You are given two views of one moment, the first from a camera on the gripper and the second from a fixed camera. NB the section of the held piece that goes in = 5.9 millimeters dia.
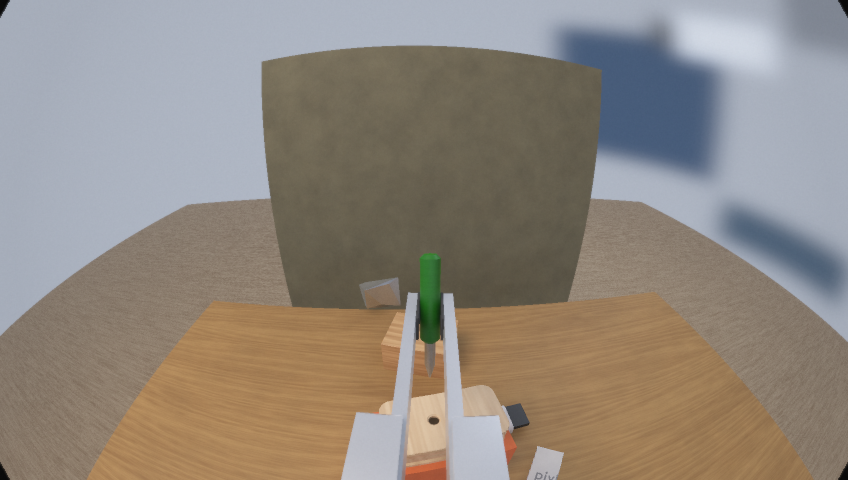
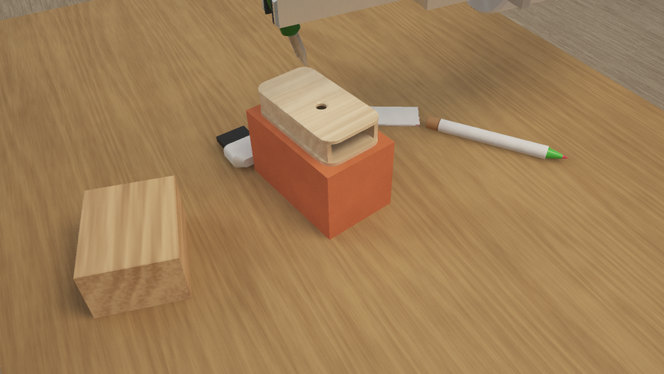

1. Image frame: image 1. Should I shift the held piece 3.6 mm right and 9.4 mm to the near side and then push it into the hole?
No. Swing the held piece's back end 17.7° to the near side, pivoting on its lower end. Then make that move, and push it straight in.

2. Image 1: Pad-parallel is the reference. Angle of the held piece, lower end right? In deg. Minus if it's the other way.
+0.9

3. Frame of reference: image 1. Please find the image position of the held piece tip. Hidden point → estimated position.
[429, 377]

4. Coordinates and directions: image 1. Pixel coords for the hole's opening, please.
[434, 419]

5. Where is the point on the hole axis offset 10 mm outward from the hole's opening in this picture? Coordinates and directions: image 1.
[434, 411]

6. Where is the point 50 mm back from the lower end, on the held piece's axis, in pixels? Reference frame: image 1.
[430, 295]

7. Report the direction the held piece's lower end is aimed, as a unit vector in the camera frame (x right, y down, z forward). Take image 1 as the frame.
[0.00, 1.00, 0.09]

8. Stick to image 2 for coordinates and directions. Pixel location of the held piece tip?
[306, 65]

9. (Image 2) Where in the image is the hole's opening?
[321, 105]

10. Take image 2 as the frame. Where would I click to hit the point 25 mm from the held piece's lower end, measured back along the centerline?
[291, 30]

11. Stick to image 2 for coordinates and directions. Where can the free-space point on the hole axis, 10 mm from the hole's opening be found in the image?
[320, 91]

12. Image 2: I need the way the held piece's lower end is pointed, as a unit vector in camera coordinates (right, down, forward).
[0.29, 0.60, 0.74]

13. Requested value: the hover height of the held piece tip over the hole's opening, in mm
31.8 mm

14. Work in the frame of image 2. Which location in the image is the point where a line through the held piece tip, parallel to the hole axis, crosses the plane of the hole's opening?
[309, 112]

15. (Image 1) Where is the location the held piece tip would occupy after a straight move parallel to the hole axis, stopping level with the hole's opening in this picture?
[428, 407]
